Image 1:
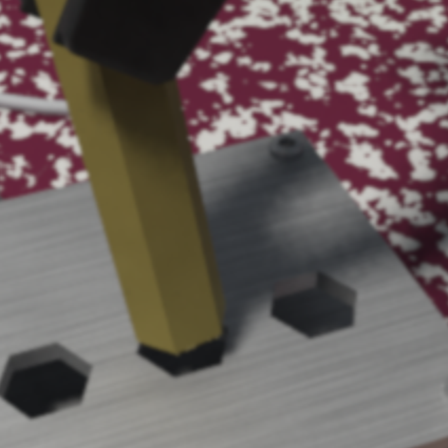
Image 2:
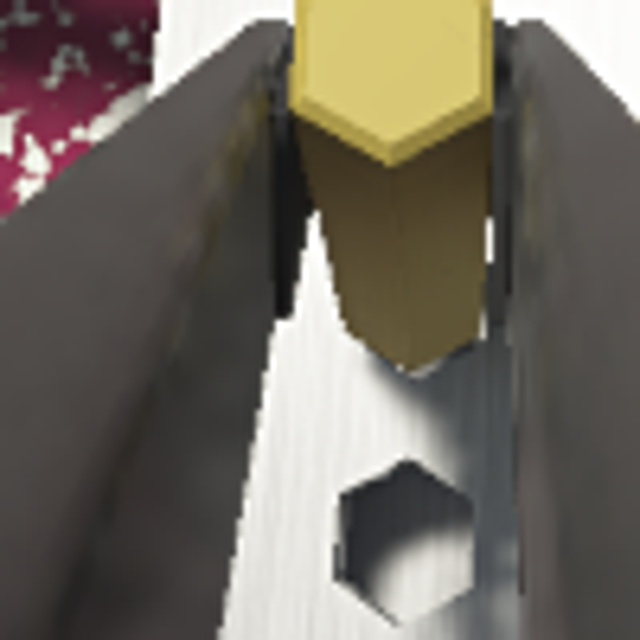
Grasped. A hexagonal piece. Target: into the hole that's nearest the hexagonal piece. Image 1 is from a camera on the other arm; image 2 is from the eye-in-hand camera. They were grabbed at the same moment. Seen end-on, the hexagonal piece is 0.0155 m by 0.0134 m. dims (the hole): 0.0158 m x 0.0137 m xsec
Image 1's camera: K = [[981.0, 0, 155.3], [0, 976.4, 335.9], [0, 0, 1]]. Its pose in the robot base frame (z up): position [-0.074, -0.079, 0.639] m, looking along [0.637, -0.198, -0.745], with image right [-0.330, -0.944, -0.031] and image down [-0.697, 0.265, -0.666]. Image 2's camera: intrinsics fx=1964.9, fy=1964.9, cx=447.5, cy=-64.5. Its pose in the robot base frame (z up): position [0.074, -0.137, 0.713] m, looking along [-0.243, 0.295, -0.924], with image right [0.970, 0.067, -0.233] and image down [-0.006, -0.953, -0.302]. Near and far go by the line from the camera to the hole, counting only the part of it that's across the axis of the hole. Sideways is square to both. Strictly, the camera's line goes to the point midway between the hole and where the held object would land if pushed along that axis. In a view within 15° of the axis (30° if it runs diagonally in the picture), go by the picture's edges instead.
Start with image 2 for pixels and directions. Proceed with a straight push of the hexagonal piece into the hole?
No. Swing the hexagonal piece's rear end 11 deg toward the bottom of the picture and 9 deg to the far side, pivoting on its tip. Roll it 4 deg clockwise, as seen from its rear end. Then push it straight in.
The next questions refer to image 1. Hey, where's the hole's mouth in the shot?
(183, 340)
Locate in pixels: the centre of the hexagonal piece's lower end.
(182, 327)
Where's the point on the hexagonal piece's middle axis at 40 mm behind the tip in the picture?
(123, 95)
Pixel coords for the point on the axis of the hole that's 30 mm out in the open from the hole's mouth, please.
(180, 195)
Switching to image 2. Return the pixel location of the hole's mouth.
(420, 300)
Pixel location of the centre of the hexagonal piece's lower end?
(413, 296)
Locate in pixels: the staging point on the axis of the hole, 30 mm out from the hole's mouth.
(333, 254)
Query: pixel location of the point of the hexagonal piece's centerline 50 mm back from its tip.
(400, 137)
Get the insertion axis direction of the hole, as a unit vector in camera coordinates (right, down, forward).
[0.23, 0.30, 0.92]
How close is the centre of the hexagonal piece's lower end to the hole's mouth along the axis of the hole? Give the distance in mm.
3 mm
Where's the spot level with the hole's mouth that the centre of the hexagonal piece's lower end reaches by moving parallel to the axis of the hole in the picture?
(421, 300)
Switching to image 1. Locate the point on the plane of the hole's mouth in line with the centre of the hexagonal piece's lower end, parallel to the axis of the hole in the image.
(182, 339)
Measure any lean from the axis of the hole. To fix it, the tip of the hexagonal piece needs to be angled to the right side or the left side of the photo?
It needs to be angled to the left side.
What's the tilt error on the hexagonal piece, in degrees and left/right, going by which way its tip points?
11° right
